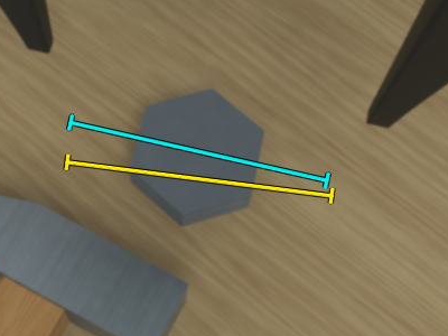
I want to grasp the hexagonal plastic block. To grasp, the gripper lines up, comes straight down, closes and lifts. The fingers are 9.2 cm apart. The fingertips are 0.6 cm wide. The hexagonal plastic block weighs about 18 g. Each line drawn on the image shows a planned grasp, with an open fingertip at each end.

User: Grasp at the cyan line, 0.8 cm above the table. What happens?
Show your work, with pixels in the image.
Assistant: Open fingertips: (70, 122) and (326, 180)
Way in: clear.
The fingers overlap it by 0.5 cm from their tips.
Width at the pads: 4.1 cm
Once gripped, the pads press on it head-on.
Weight: about 18 g
Center of mass: (196, 156), 0.2 cm horizontally from the middle of where it's gripped
The pads can hold that.
Answer: It's held firmly, and lifts cleanly.
